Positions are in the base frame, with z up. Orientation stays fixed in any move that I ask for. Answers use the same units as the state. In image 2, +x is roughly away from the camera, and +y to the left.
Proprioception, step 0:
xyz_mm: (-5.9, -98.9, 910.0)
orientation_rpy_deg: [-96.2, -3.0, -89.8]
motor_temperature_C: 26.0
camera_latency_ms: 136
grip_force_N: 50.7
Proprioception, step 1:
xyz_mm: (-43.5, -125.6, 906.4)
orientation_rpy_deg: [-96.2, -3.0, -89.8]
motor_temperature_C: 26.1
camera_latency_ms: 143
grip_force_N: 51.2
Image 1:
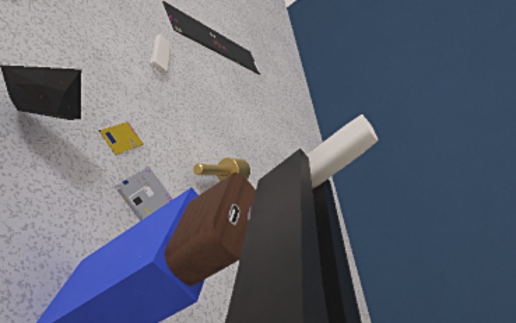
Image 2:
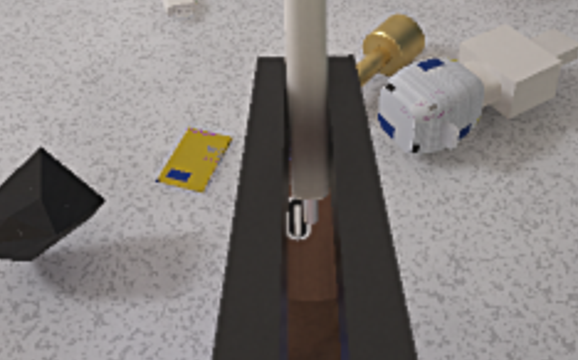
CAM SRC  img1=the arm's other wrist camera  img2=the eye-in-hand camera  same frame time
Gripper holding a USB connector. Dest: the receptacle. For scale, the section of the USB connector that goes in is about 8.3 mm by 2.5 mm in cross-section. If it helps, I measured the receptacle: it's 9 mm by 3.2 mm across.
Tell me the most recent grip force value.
51.2 N

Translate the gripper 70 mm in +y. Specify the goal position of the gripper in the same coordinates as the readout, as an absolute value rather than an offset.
(-43.5, -55.6, 906.4)
